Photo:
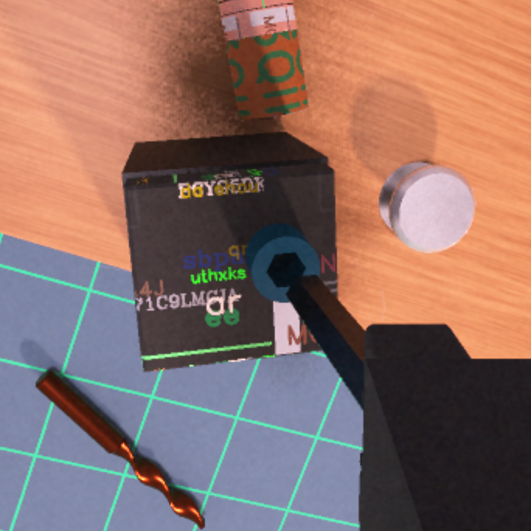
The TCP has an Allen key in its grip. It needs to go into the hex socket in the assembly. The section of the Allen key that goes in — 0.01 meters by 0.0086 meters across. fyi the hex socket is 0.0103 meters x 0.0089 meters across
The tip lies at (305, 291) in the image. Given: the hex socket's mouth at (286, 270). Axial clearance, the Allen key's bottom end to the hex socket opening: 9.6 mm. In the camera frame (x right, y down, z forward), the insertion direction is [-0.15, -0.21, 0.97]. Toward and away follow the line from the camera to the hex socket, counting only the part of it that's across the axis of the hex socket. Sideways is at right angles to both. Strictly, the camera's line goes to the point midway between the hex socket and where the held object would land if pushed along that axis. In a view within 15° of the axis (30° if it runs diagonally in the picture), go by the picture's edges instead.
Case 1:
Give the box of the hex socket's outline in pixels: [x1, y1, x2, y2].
[267, 252, 305, 287]
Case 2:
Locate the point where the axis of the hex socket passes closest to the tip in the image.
(293, 283)
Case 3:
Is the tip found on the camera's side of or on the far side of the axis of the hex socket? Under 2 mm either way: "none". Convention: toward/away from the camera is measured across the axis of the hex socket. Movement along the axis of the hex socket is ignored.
Far side
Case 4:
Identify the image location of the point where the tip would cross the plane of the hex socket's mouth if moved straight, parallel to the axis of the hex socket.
(297, 278)
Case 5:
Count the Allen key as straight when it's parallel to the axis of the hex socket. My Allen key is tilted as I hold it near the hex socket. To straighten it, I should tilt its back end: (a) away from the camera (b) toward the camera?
b
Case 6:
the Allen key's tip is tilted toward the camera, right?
yes
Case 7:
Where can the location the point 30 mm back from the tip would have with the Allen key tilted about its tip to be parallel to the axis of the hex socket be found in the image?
(337, 347)
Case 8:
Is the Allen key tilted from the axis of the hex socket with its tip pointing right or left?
Left
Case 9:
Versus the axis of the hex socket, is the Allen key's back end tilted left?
No
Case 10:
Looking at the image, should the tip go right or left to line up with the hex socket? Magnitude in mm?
Left, 1 mm
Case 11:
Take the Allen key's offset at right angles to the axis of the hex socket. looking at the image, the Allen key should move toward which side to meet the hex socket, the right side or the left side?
the left side
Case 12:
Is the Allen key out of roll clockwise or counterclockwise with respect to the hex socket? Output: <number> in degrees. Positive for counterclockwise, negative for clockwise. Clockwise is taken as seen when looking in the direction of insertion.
-3
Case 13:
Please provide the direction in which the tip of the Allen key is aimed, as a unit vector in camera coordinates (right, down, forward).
[-0.22, -0.21, 0.95]
